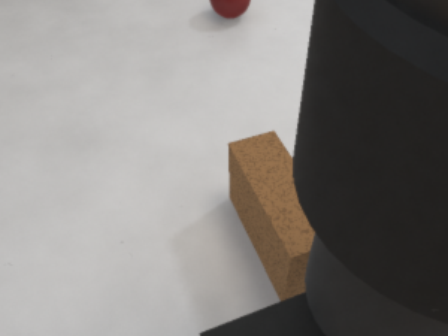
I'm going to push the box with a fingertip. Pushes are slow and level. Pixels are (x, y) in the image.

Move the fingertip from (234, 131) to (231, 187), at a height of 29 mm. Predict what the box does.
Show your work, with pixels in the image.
In the image, it goes mostly down.
The center of mass is at (278, 214). Projected to the push's height, it's at (278, 208).
The push's line passes left of the center of mass.
Pushing down, left of the center of mass, turns it counterclockwise.
Answer: It slides, and turns counterclockwise by about 10° (seen from above).
